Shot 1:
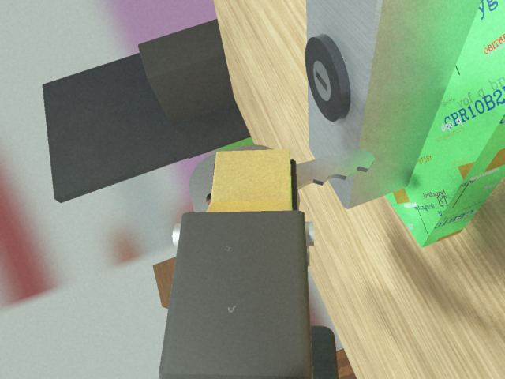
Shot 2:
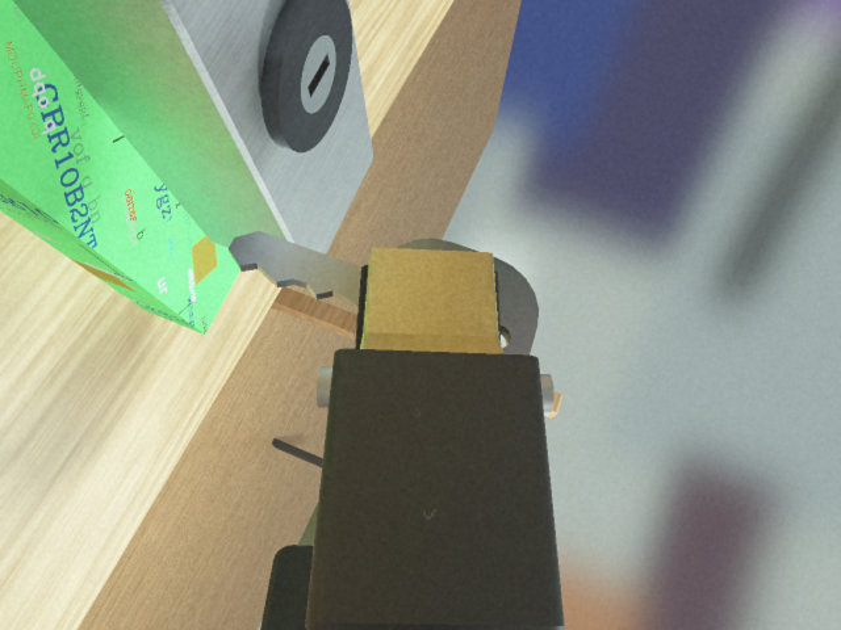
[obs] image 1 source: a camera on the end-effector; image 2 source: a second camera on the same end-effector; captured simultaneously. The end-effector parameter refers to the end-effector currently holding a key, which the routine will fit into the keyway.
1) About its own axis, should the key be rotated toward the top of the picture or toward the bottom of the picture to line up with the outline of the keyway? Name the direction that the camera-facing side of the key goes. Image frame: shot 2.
down
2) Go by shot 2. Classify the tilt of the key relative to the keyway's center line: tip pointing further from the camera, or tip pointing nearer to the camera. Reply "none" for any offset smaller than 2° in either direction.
nearer
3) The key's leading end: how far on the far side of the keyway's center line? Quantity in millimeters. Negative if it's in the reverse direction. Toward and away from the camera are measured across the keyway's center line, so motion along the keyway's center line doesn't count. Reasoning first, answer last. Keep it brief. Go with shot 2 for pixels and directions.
Shot 2: tip at (232, 246), keyway at (318, 75)
Shot 1: tip at (372, 158), keyway at (321, 81)
Let g be the gap along the axis, d the offset away from shot 2's camera, and s the offset downward in shot 2
s ≈ 32.4 mm
In shot 2 it looks -7.2 mm out along the axis: 0.91 g + 0.4 d - 0.06 s = -7.2
In shot 1 it looks 24.3 mm across the axis (down is positive): -0.97 d + 0.26 s = 24.3
Solving: g = 1.4 mm, d = -16.4 mm
=> -16.4
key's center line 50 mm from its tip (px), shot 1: (198, 205)
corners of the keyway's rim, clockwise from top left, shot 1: (316, 70), (327, 85), (327, 91), (316, 77)
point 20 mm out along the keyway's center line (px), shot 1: (267, 100)
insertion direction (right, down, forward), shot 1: [0.94, -0.34, 0.07]
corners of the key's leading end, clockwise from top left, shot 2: (234, 237), (236, 244), (230, 255), (227, 248)
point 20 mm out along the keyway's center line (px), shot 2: (420, 109)
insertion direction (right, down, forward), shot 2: [-0.93, -0.36, 0.11]
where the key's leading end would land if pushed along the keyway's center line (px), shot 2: (223, 243)
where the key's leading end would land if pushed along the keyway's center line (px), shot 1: (377, 156)
